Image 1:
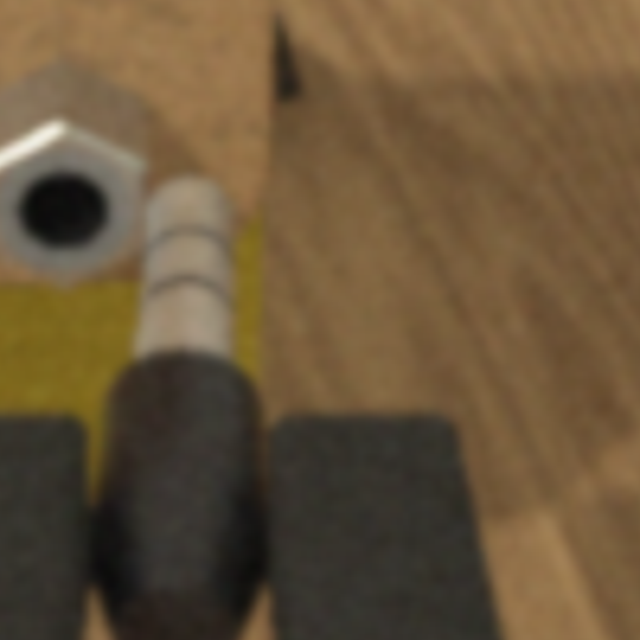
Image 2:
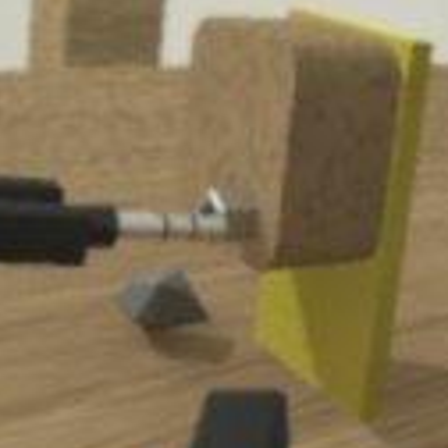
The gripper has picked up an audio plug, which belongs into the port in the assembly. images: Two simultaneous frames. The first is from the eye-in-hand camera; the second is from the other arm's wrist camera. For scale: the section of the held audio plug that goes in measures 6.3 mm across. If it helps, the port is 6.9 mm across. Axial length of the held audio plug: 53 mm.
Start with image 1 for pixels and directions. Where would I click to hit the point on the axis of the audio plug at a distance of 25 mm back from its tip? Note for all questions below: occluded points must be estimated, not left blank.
(184, 379)

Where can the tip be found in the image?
(190, 210)

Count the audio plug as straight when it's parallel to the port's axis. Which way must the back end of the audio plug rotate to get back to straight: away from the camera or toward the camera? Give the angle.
Away from the camera, 4.3°

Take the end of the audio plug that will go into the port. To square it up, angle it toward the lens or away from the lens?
Toward the lens

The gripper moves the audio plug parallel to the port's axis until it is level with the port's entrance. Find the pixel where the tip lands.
(190, 208)

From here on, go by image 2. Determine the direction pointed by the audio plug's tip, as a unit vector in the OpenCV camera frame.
[0.83, 0.00, 0.56]

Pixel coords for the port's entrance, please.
(208, 217)

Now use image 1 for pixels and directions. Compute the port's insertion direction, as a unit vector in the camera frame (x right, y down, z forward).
[-0.04, -0.48, 0.88]

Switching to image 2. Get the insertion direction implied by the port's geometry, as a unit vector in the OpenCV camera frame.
[0.81, -0.09, 0.59]

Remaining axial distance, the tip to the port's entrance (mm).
0.3 mm

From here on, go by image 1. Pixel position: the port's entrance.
(63, 210)

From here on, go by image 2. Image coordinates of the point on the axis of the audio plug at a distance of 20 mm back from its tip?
(150, 227)

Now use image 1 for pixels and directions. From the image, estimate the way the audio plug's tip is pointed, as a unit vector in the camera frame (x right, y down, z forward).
[0.02, -0.41, 0.91]

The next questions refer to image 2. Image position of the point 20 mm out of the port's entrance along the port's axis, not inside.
(137, 222)

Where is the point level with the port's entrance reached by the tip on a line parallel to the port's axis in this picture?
(225, 228)

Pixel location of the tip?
(224, 228)

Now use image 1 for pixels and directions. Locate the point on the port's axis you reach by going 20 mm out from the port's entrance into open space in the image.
(63, 361)

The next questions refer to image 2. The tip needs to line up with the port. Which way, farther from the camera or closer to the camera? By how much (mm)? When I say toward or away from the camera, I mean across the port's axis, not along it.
8.9 mm farther

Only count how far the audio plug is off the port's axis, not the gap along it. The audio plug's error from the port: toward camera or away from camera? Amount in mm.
Toward camera, 8.9 mm.
